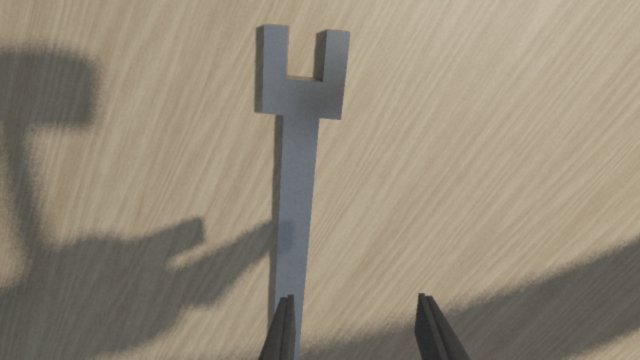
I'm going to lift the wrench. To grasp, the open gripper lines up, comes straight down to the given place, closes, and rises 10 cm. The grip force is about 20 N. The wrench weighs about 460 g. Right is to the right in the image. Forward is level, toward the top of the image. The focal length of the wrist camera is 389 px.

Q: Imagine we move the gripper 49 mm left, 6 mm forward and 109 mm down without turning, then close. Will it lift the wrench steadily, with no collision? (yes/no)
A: no
